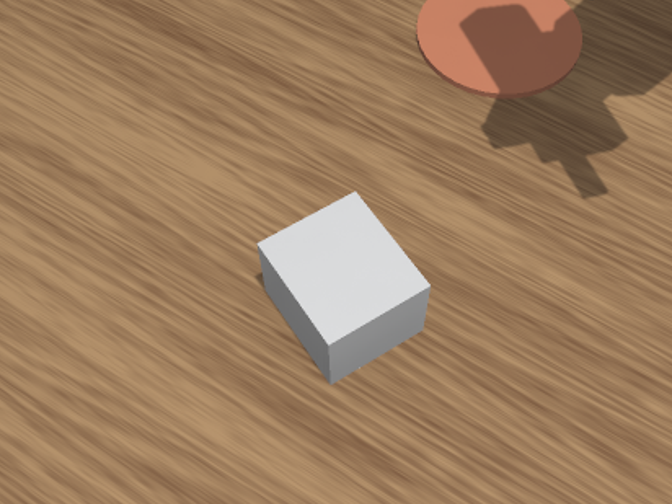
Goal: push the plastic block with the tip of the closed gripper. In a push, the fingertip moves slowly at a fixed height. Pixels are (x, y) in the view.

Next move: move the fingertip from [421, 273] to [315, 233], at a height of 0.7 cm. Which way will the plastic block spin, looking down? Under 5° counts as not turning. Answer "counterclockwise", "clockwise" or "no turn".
counterclockwise
